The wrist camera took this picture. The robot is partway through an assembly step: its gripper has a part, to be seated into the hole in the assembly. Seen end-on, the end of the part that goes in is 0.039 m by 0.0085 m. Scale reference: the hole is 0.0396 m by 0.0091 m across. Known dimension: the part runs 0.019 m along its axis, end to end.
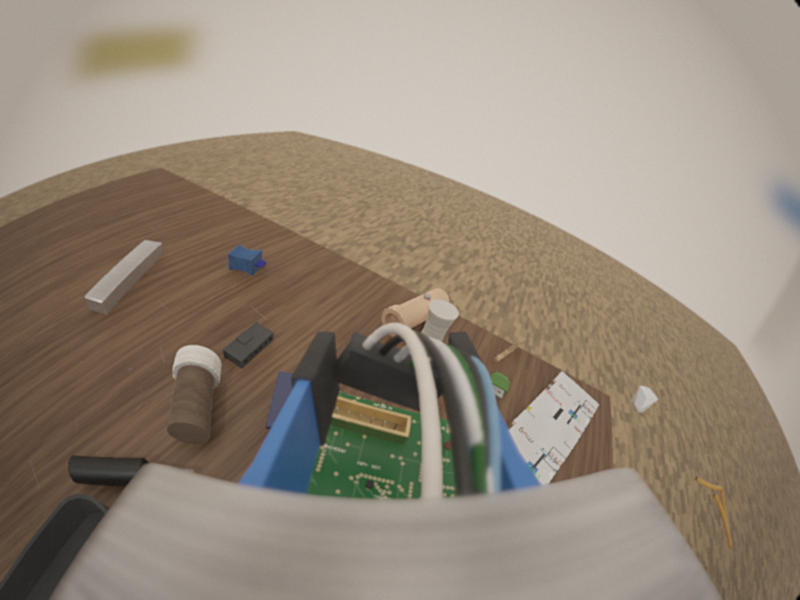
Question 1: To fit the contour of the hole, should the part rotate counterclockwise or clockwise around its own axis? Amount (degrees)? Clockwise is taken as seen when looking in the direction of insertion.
Clockwise, 8 degrees
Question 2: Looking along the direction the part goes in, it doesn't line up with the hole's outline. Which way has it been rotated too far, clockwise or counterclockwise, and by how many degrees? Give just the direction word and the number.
counterclockwise 8
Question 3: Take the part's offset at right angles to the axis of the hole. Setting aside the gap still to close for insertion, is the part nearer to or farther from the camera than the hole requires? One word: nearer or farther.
nearer
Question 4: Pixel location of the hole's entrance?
[367, 415]
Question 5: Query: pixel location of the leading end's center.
[378, 389]
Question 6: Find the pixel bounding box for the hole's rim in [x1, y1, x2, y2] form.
[325, 396, 407, 433]
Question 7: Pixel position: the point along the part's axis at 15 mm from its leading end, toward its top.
[399, 368]
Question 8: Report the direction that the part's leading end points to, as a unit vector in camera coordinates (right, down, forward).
[-0.52, 0.68, 0.51]
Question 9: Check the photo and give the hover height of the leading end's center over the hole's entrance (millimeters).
32.4 mm
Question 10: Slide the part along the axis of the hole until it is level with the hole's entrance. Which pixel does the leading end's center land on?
[364, 429]
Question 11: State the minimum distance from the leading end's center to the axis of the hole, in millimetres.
8.5 mm
